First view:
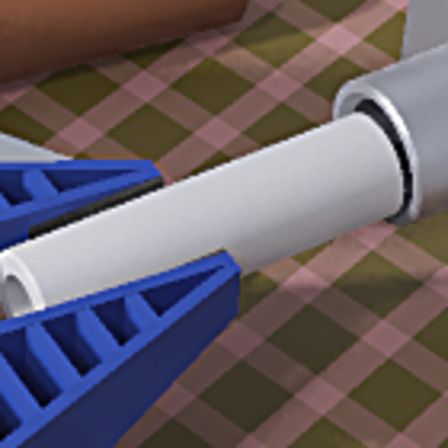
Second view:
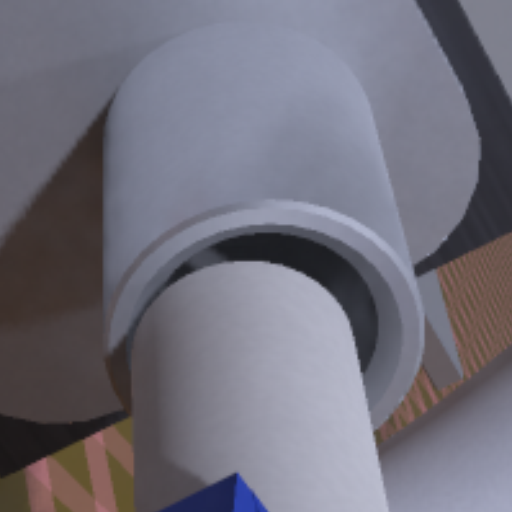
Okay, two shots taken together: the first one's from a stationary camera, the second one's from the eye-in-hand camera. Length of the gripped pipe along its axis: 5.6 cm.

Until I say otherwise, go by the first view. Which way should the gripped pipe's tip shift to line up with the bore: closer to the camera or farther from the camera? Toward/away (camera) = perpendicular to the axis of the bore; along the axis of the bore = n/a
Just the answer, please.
closer

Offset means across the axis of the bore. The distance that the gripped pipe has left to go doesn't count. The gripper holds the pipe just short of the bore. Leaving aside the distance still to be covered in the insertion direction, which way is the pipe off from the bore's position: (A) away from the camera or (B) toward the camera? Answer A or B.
A
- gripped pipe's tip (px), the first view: (373, 164)
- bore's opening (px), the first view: (374, 155)
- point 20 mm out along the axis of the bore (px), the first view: (253, 203)
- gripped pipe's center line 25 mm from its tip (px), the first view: (221, 225)
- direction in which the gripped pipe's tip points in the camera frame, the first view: [0.87, -0.32, 0.38]
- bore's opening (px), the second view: (264, 344)
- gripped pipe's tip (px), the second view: (242, 357)
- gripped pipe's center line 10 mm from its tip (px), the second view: (252, 445)
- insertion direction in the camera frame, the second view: [0.00, -0.52, 0.86]
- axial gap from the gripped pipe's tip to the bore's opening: 0.1 mm
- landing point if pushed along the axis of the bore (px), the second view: (242, 356)
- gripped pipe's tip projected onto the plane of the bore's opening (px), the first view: (373, 163)

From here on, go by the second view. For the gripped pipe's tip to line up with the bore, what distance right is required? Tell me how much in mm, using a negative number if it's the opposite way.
1.5

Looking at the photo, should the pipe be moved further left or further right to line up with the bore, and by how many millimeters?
Further right, 1.5 mm
